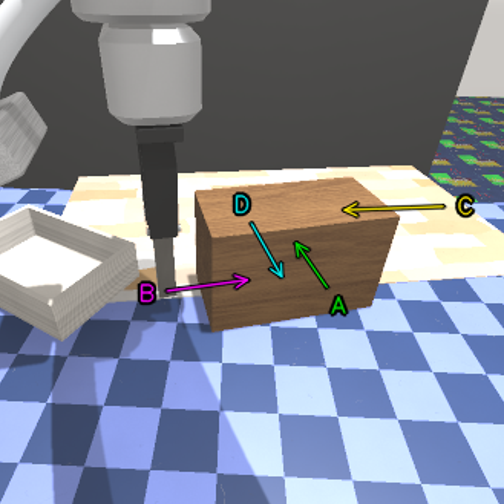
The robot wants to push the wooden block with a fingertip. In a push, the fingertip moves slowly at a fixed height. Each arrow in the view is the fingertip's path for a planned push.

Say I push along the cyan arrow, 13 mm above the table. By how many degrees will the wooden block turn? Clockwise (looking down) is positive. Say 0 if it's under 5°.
0
